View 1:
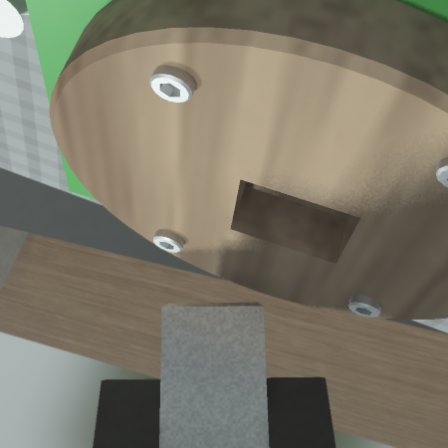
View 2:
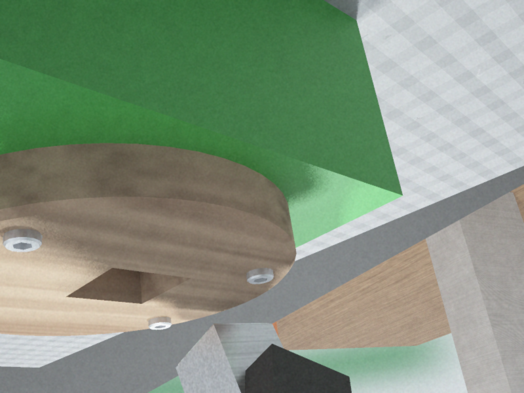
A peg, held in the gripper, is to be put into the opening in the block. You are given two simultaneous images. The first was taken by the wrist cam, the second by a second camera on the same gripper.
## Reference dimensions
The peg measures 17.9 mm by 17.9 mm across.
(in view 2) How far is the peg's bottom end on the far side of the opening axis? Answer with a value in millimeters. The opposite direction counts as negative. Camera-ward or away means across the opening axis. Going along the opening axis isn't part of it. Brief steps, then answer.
View 2: tip at [223, 342], opening at [128, 287]
View 1: tip at [212, 314], opening at [290, 224]
Let g be the gap along the axis, d the offset away from view 2's camera, and s the offset to the right in view 2
s ≈ 19.7 mm
In view 2 it looks 15.0 mm out along the axis: 0.95 g + 0.31 d - 0.02 s = 15.0
In view 1 it looks -9.0 mm across the axis (right is positive): -0.81 d + 0.59 s = -9.0
Solving: g = 7.9 mm, d = 25.5 mm
Answer: 25.5
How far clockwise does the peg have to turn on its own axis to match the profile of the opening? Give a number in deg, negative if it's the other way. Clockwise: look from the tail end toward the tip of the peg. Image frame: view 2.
3
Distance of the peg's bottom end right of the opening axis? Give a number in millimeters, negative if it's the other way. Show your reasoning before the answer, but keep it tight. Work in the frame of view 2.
Tip at [223, 342], opening at [128, 287]
Gap along the axis ≈ 8.0 mm
Pushed straight in, it lands at [219, 309]
Its miss has a component of 87.9 px right
Scale that way ≈ 4.46 px/mm
Offset = 87.9 / 4.46 = 19.7 mm
Answer: 19.7
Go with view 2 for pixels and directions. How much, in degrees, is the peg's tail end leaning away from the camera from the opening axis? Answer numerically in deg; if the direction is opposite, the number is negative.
-14
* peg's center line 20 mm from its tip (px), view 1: [213, 426]
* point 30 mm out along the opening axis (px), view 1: [233, 411]
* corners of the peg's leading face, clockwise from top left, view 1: [167, 303], [257, 302], [253, 324], [172, 325]
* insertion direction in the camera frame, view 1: [0.31, -0.82, 0.48]
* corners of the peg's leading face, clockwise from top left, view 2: [213, 323], [265, 322], [231, 358], [179, 361]
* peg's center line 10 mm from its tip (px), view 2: [238, 379]
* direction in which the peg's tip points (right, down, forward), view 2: [-0.38, -0.73, 0.57]
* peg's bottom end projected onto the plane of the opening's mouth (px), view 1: [225, 276]
